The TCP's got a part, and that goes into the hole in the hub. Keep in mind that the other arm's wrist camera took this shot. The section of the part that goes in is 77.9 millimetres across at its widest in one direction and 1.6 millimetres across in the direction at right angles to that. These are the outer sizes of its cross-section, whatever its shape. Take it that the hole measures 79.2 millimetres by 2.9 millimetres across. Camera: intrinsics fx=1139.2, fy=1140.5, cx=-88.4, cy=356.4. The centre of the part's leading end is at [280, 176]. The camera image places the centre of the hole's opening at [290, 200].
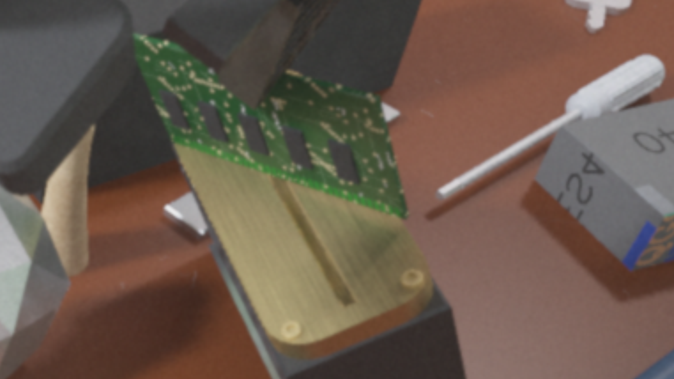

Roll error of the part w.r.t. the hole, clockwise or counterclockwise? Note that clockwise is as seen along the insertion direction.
Counterclockwise
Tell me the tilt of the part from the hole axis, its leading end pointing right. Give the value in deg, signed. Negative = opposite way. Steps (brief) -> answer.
Leading end at [280, 176]
20 mm back along its center line: [262, 125]
If it were straight, that would be at [263, 126]
The difference has a component of 0.4 px left
At about 4.03 px/mm, that's 0.4 / 4.03 = 0.1 mm
Its tail end leans asin(0.1 / 20) = 0° that way
=> 0
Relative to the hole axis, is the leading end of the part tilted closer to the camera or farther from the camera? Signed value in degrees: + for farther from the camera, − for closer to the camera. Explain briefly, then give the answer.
If it were straight, the part would be seen about 44° from end-on
It's seen about 45° from end-on
Its tail end leans 45 - 44 = 1° farther from the camera, so its leading end points closer to the camera
=> -1
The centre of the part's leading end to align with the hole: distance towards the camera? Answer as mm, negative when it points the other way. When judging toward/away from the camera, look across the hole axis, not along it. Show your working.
Leading end at [280, 176], hole at [290, 200]
Gap along the axis ≈ 1.2 mm
Pushed straight in, it lands at [281, 179]
Its miss has a component of 23.0 px farther from the camera
Scale that way ≈ 2.68 px/mm
Offset = 23.0 / 2.68 = 8.6 mm
=> +8.6
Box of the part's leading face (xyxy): [176, 140, 403, 218]
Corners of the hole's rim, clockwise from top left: [236, 116], [245, 112], [354, 299], [343, 304]
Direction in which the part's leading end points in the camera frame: [0.46, 0.56, 0.69]
